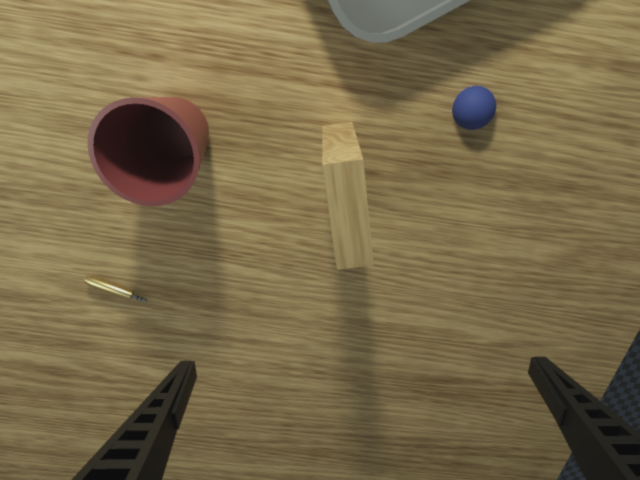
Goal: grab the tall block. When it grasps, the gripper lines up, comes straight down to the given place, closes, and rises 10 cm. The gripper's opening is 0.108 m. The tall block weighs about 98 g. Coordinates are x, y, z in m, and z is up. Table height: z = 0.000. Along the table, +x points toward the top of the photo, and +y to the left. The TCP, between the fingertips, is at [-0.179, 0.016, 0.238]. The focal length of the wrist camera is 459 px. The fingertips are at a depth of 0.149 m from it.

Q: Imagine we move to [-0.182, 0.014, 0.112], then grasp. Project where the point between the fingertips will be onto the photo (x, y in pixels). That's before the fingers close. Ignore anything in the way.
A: [347, 221]

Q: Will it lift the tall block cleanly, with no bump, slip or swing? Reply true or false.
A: false

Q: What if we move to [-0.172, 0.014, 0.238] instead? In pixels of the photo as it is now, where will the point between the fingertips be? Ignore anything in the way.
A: [369, 347]

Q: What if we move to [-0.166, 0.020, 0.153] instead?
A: [341, 223]
